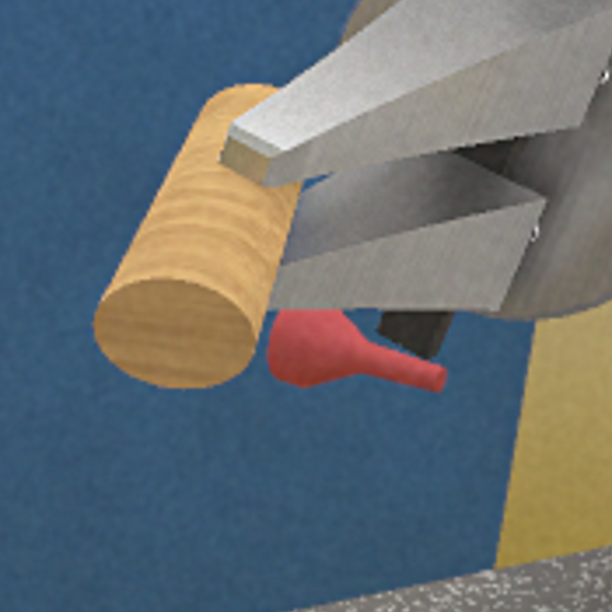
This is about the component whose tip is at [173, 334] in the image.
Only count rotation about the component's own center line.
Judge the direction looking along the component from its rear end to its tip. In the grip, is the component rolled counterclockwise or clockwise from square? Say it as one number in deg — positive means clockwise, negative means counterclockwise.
+12

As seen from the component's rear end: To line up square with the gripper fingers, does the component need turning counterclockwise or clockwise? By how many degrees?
counterclockwise, 12°

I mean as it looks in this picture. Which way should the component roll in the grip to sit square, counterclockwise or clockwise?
clockwise
